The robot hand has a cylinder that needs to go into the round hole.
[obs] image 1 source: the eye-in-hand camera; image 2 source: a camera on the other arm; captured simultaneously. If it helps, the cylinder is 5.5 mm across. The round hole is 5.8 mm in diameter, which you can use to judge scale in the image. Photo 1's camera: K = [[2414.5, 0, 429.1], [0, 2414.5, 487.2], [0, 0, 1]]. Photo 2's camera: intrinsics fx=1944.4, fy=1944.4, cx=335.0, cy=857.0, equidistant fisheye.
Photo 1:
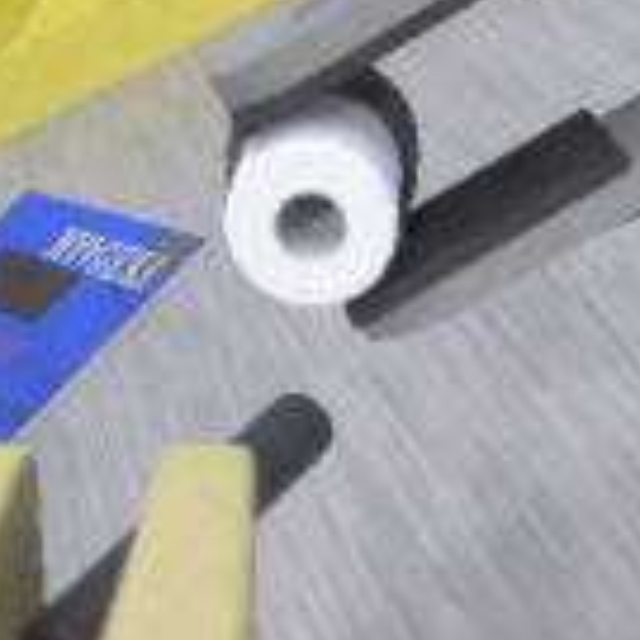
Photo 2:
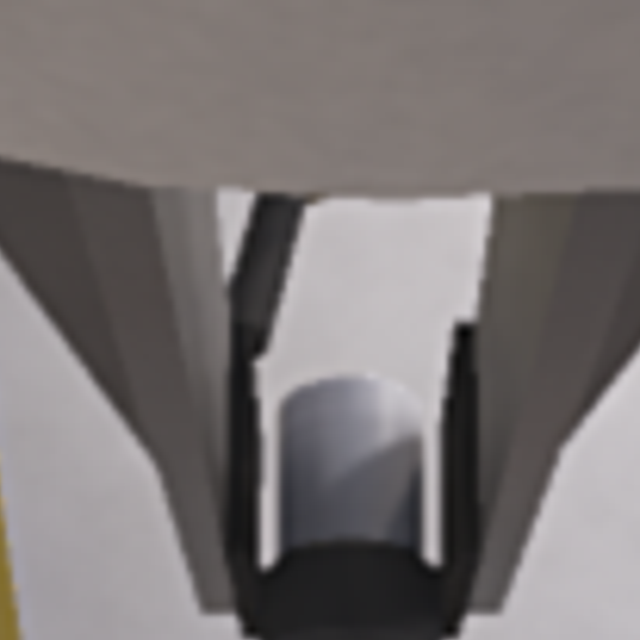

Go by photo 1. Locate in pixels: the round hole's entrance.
[310, 226]
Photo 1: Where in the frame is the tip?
[301, 425]
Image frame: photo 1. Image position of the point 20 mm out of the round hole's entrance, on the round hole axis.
[295, 307]
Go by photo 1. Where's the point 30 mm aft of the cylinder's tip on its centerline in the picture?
[137, 582]
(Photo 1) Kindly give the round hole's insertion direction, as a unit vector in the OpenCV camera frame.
[0.01, -0.38, 0.92]
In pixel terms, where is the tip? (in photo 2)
[240, 344]
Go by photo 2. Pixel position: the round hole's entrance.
[350, 409]
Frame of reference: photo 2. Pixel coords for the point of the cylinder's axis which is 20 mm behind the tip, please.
[276, 213]
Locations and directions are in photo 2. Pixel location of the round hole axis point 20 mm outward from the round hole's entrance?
[349, 228]
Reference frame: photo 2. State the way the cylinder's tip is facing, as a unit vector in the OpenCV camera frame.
[-0.15, 0.85, -0.51]
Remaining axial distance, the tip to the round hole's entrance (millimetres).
11 mm
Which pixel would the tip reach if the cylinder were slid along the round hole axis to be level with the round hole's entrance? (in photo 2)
[238, 443]
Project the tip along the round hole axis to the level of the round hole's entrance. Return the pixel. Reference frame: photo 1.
[308, 376]
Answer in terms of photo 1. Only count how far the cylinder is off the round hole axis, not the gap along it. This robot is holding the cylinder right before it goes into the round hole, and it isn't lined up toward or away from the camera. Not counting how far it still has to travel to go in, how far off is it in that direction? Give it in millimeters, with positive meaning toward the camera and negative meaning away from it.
-12 mm
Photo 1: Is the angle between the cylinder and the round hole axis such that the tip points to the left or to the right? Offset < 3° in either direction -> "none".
Right
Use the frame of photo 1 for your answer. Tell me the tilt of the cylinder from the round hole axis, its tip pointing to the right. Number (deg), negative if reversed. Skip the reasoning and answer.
17
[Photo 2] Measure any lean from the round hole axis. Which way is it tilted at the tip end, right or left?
left
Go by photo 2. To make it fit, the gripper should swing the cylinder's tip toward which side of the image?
Right
